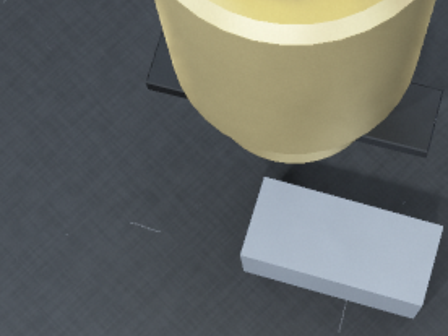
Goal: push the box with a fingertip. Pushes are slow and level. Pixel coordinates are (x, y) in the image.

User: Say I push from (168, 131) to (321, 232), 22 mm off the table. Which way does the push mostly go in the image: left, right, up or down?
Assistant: right

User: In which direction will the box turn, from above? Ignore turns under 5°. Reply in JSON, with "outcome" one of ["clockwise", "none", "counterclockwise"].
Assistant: {"outcome": "none"}
